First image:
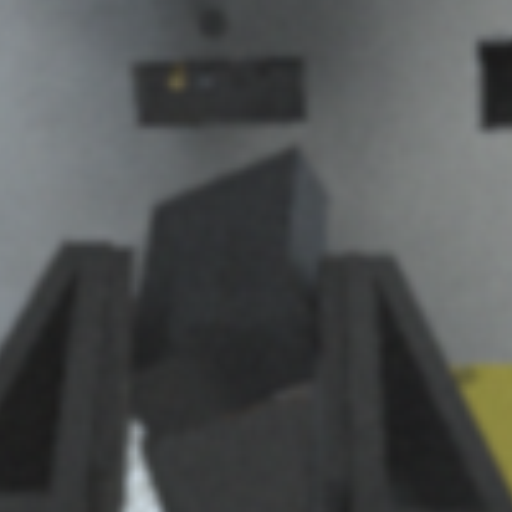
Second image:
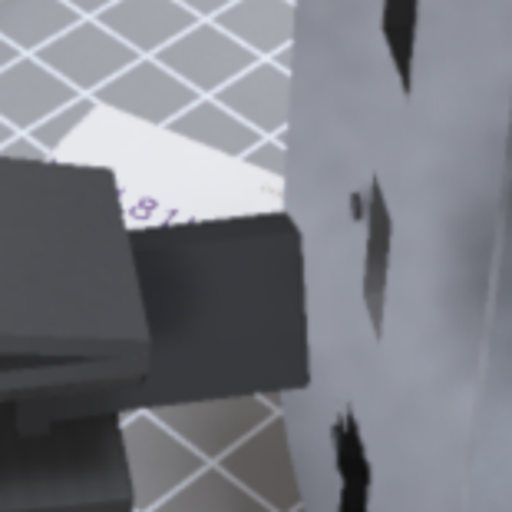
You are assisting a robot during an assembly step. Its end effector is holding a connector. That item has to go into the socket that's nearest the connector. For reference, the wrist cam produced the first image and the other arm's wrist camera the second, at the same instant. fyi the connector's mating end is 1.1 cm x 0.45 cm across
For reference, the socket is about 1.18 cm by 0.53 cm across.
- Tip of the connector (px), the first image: (240, 198)
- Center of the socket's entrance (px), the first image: (219, 92)
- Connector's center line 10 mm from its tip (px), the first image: (231, 285)
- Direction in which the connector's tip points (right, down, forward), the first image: [0.09, -0.38, 0.92]
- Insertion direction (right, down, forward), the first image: [0.07, -0.38, 0.92]
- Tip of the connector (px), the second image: (299, 298)
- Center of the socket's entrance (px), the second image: (376, 259)
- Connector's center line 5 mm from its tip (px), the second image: (226, 307)
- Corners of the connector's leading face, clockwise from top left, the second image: (288, 209), (302, 231), (311, 387), (297, 362)
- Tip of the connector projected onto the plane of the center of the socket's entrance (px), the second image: (393, 287)
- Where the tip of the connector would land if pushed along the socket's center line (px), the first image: (244, 146)
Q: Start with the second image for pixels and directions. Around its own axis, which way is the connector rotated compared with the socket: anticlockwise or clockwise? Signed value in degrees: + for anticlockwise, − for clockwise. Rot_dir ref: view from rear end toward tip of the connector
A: 24
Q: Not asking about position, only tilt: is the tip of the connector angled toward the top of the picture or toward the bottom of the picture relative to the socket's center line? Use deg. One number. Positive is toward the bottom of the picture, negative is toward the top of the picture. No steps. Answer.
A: -1
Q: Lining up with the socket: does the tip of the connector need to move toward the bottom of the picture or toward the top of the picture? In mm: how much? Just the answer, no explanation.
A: 2.0 mm up
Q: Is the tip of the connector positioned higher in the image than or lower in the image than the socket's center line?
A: Lower
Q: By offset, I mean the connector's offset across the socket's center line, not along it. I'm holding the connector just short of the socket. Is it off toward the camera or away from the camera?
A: It's off toward the camera.
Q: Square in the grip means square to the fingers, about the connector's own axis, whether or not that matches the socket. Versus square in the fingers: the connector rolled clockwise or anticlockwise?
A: Anticlockwise
